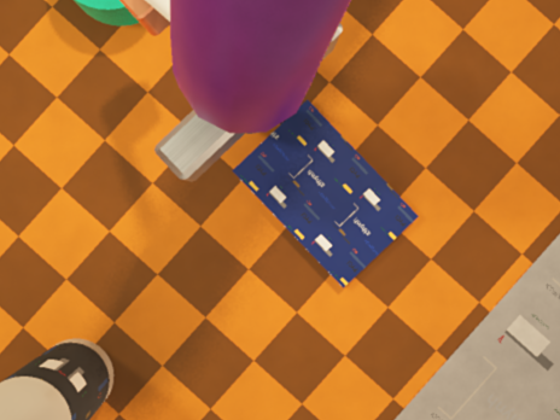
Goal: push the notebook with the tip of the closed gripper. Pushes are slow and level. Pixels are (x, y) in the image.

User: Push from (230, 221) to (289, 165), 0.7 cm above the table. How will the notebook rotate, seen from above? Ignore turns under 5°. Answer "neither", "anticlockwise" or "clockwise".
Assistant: clockwise
